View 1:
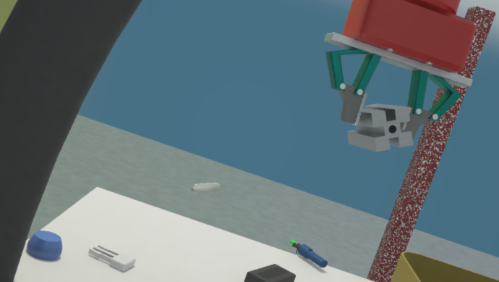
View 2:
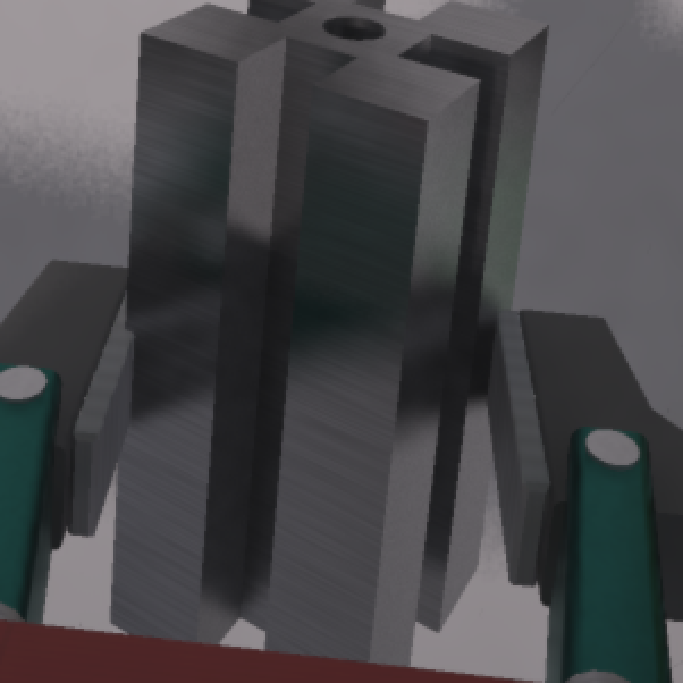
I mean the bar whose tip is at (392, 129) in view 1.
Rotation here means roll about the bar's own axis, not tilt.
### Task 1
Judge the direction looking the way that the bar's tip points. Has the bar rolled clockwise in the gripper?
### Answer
yes

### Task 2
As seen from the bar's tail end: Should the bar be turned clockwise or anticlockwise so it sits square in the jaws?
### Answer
anticlockwise

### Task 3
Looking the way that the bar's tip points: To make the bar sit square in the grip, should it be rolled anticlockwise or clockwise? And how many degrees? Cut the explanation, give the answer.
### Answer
anticlockwise, 27°
